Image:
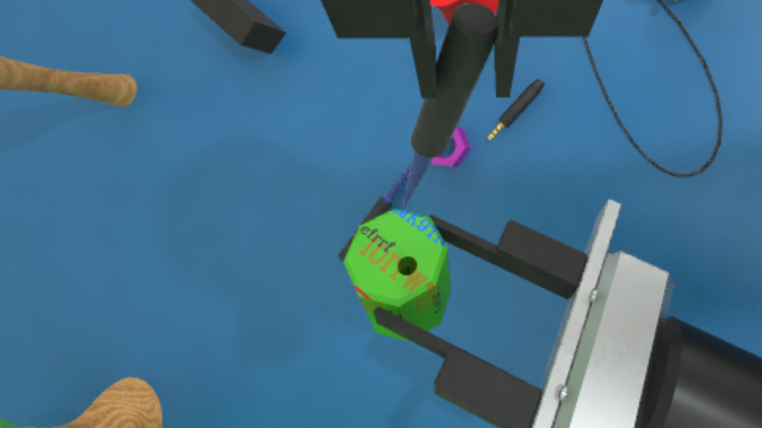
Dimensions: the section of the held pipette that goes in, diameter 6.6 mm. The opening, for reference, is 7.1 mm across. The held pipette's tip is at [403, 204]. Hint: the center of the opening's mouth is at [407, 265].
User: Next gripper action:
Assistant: Tilt the held pipette's back end 13° left and 9° farther from the camera, pivoting on its leading end. Shift the held pipette 3.6 mm left and 11.6 mm closer to the camera. Then slide it straight in.
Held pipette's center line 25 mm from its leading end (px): [417, 171]
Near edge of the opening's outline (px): [409, 275]
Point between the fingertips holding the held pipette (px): [465, 75]
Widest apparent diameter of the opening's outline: 21 px
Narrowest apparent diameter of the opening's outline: 18 px
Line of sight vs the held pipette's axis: 25°
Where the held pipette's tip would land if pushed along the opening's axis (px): [410, 234]
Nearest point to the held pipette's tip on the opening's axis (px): [400, 238]
